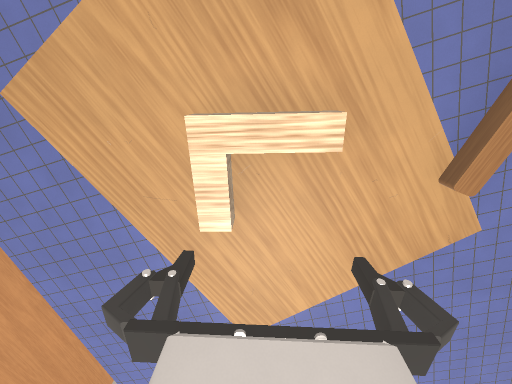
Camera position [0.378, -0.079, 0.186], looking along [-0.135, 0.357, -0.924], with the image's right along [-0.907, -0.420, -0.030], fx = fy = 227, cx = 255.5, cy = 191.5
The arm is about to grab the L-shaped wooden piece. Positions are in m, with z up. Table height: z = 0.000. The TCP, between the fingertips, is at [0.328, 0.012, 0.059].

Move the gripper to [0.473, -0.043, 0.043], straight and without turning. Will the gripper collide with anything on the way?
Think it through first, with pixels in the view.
Path of the gripper's tip: [273, 260] to [90, 84]
Height above the table: 0.059 m to 0.043 m
Nothing is in the way.
Answer: No.

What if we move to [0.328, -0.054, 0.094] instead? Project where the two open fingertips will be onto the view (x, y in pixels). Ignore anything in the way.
[219, 201] and [466, 210]

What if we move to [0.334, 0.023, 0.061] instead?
[179, 268] and [336, 274]

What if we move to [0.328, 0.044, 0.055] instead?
[182, 284] and [326, 291]

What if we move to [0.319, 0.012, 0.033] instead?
[213, 240] and [349, 245]
